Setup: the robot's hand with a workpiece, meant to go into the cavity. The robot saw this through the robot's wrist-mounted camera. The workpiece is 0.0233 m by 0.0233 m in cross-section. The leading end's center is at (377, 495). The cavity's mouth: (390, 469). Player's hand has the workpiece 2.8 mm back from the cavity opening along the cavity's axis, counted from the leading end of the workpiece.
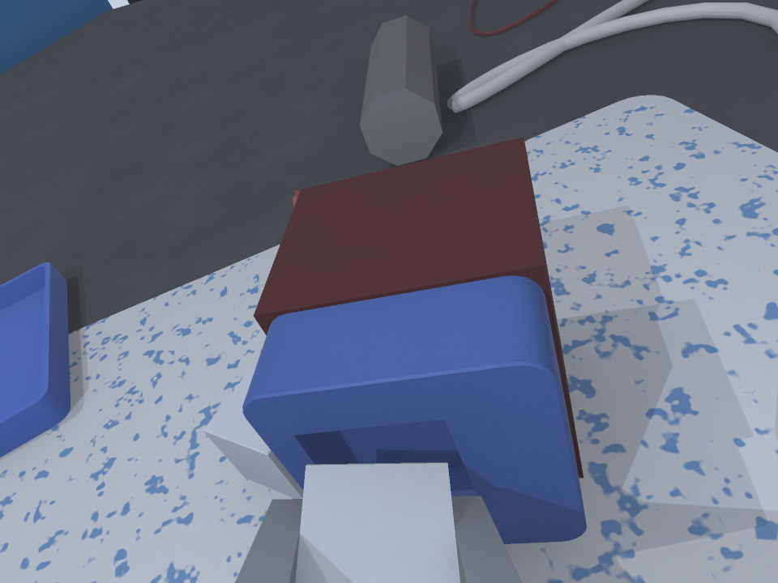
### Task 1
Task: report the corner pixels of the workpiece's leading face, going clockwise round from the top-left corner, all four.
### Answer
(305, 463), (447, 461), (437, 522), (316, 524)
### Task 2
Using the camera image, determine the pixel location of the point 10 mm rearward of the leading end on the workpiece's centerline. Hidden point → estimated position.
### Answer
(377, 552)
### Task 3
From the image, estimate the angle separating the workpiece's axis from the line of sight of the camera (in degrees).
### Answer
64
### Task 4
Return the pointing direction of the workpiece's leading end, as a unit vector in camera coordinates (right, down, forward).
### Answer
[-0.02, -0.70, 0.71]
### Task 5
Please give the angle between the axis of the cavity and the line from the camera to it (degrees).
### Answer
60
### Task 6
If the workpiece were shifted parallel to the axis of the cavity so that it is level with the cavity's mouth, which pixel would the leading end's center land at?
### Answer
(378, 480)
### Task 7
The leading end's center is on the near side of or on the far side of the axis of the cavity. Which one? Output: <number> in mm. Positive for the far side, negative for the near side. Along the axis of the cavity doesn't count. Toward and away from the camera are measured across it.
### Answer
+4
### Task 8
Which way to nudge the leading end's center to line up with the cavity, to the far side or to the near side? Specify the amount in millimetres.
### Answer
4 mm to the near side
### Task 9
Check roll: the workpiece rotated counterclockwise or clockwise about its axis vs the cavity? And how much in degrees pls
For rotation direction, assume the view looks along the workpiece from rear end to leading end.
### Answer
19 degrees clockwise
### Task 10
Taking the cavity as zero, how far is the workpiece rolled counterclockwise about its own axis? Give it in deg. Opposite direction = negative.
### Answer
-19
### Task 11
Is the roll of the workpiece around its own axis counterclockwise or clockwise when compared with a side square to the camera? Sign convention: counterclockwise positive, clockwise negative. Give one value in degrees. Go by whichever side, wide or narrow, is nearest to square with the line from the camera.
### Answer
0
